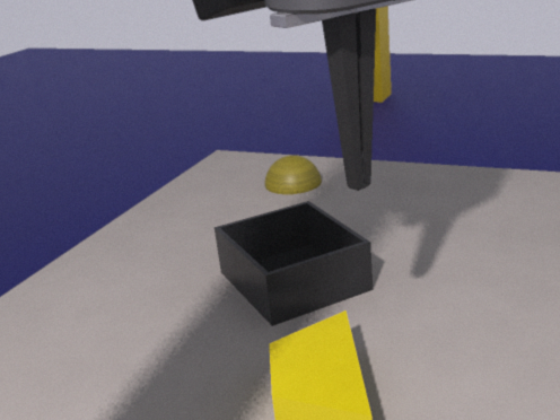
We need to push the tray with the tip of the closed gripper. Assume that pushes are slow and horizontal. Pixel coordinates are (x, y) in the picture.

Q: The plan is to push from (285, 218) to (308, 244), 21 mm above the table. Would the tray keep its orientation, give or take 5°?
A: No.
